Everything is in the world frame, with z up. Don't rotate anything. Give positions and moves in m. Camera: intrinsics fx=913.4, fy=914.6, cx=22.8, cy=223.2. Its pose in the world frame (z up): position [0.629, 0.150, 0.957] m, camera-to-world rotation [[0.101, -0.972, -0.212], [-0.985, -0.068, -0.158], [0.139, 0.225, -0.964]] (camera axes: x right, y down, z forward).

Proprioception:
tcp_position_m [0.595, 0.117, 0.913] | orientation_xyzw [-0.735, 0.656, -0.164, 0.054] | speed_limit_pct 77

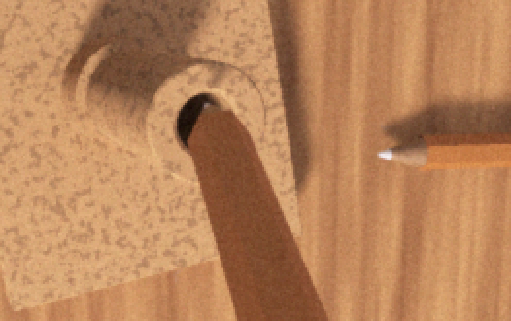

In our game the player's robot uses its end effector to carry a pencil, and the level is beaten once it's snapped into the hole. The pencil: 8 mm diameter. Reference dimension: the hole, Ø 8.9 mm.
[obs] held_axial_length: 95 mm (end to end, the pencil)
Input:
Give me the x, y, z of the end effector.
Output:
[0.595, 0.117, 0.913]

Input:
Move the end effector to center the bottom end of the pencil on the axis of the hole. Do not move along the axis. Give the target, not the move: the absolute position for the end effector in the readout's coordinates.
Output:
[0.592, 0.116, 0.913]
